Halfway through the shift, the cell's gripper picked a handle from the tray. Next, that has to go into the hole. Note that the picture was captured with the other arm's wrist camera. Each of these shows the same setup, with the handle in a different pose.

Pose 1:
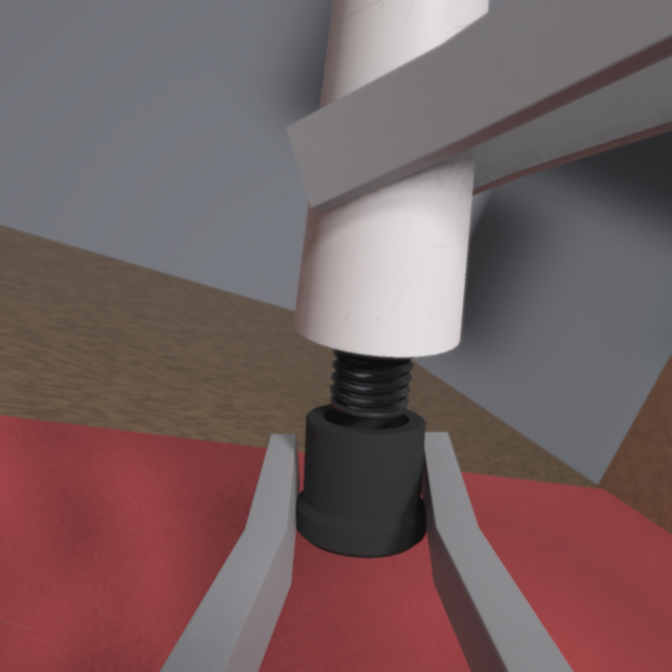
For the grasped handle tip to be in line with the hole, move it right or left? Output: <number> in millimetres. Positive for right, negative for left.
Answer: 0
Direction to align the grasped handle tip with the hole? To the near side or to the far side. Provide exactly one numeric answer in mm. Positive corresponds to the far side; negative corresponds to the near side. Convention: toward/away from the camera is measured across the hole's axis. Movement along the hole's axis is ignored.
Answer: 0
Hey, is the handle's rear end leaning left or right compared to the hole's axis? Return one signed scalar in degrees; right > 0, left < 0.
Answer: 2.8
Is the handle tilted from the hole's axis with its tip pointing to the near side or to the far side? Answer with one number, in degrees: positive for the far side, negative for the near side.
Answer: 7.8
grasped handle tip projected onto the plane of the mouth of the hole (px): [367, 416]

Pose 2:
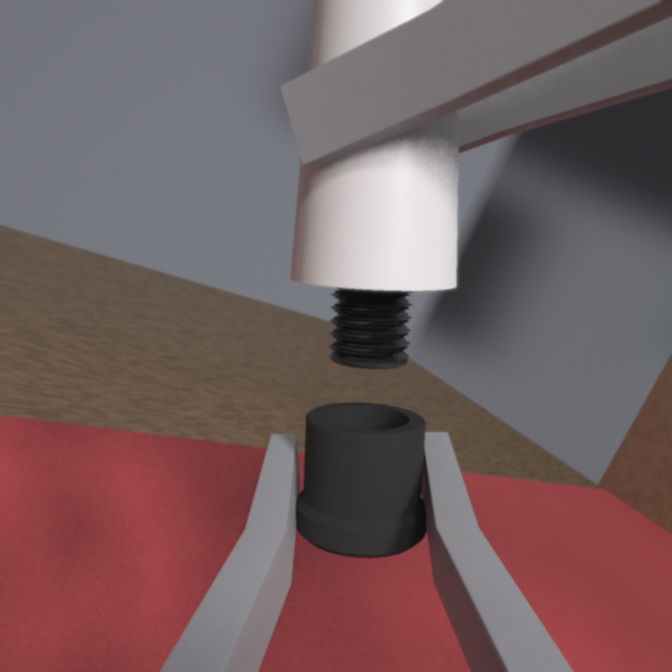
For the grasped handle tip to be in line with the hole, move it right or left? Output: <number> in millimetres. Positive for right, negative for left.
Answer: 0
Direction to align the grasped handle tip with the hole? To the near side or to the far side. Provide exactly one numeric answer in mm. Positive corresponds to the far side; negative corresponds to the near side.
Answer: 0
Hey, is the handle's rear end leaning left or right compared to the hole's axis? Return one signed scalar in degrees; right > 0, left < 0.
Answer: 0.0
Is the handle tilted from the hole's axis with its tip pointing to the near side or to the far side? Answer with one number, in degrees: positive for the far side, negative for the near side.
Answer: 0.0
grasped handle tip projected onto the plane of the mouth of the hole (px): [365, 417]

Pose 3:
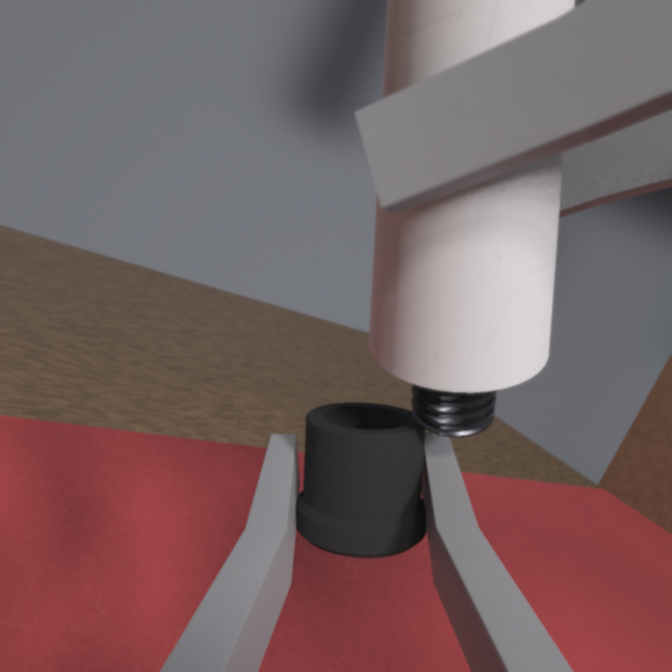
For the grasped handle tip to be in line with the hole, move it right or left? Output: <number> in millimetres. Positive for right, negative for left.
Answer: -17
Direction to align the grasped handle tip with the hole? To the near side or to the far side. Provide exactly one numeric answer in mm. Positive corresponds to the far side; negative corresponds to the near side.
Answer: 3
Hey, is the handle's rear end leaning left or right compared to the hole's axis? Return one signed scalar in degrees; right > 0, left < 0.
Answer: -1.5
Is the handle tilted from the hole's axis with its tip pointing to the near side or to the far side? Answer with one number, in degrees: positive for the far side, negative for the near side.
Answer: 20.0
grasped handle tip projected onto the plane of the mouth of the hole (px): [451, 428]
